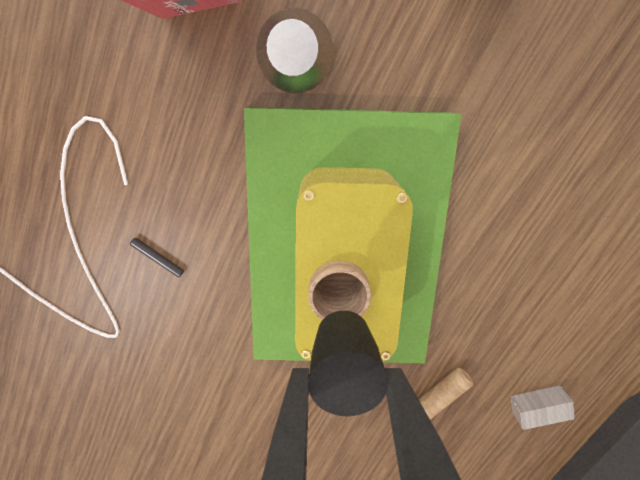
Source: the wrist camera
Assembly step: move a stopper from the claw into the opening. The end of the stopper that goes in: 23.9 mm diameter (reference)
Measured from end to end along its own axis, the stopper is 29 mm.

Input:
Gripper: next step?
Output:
It's lined up and straight, so push it straight in.

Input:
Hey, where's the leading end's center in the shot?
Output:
(343, 332)

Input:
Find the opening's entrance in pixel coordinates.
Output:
(339, 297)

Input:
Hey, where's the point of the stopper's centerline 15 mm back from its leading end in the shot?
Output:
(345, 357)

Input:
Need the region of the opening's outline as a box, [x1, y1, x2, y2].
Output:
[312, 272, 367, 320]

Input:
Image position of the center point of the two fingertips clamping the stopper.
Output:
(346, 372)

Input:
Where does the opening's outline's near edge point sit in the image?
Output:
(337, 272)

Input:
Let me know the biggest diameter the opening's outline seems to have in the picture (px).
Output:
55

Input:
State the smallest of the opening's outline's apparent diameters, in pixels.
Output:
48

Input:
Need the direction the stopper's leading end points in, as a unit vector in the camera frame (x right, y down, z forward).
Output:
[0.00, -0.35, 0.93]

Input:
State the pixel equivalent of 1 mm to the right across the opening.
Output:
2.2

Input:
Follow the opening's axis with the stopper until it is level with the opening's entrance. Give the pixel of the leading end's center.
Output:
(339, 297)
